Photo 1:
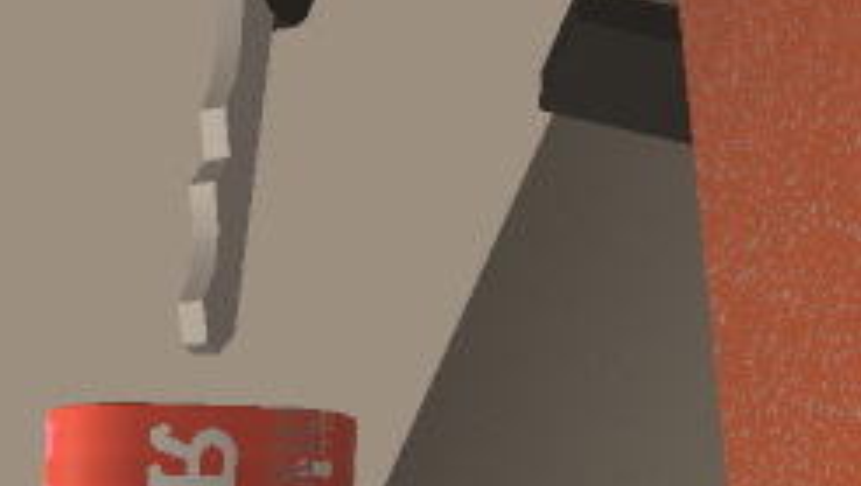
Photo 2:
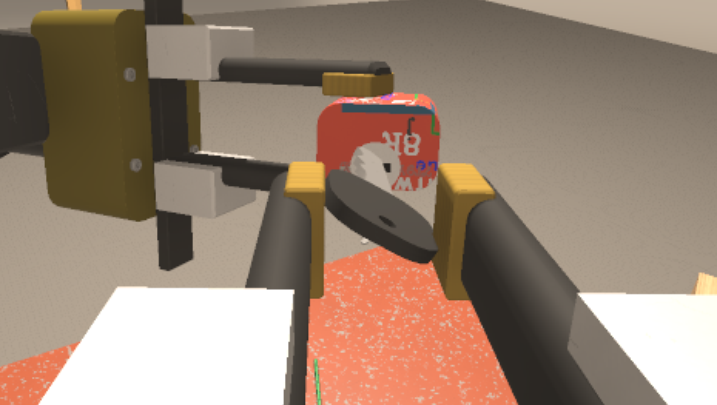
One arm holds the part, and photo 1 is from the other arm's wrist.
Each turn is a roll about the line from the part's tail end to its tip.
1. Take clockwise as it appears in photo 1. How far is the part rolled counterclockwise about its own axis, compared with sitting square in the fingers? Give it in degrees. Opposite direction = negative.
29

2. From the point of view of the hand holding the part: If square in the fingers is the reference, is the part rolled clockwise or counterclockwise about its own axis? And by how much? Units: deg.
clockwise, 29°

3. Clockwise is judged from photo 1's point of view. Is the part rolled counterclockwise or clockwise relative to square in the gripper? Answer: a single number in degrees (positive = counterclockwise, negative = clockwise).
29

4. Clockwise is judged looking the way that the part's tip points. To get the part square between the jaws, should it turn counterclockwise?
yes
